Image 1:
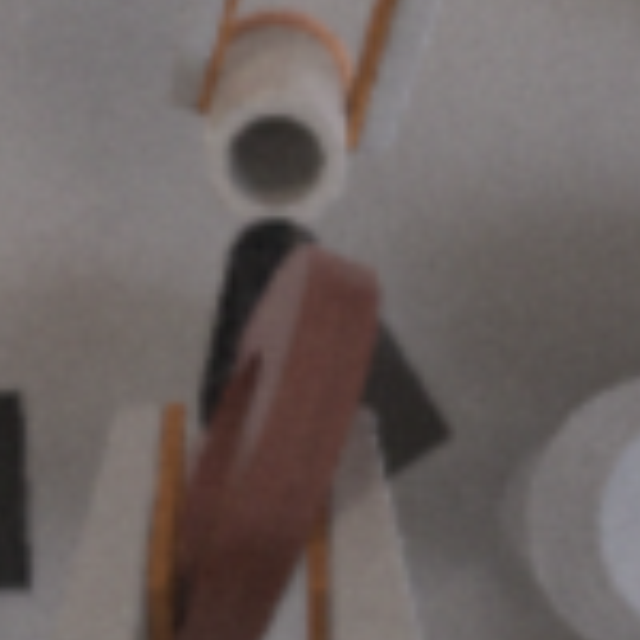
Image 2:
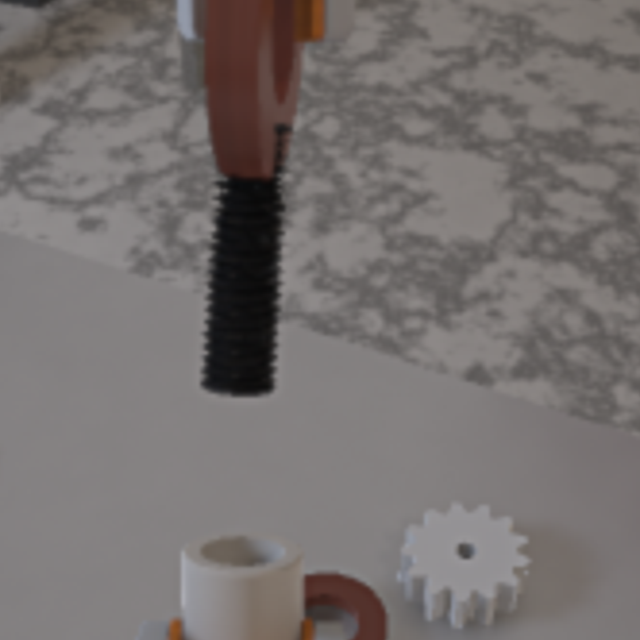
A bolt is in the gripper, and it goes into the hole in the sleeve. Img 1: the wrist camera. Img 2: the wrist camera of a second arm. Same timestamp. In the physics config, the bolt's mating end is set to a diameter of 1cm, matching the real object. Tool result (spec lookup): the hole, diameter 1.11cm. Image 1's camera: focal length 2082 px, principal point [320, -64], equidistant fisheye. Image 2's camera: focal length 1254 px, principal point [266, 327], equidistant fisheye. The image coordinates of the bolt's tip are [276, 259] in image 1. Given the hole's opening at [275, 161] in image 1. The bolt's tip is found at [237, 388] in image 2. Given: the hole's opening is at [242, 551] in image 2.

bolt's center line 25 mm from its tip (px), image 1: [259, 368]
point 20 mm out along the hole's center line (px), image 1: [274, 231]
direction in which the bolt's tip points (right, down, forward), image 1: [0.04, -0.25, 0.97]
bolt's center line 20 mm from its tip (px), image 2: [247, 233]
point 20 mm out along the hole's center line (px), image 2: [243, 403]
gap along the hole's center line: 21.3 mm
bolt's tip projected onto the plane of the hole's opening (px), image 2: [236, 544]
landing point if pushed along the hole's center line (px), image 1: [277, 182]
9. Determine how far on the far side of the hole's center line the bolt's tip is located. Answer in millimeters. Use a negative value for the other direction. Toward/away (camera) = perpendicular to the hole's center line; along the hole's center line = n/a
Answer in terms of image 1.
2.5
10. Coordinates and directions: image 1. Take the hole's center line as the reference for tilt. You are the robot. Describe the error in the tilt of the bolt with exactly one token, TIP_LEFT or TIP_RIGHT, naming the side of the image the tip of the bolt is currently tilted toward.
TIP_RIGHT
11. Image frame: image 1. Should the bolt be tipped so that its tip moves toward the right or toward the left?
Its tip should move toward the left.
